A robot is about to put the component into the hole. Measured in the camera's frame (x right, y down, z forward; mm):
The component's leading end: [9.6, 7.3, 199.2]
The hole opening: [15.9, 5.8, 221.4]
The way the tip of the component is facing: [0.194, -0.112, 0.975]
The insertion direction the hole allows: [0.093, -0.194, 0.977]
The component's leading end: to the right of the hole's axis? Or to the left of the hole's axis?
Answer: left
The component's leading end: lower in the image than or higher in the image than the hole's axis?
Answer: higher
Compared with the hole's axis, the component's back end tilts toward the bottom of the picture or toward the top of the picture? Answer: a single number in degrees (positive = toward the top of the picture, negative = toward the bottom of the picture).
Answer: +4.5
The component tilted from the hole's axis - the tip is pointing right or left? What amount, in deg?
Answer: right, 5.8 degrees
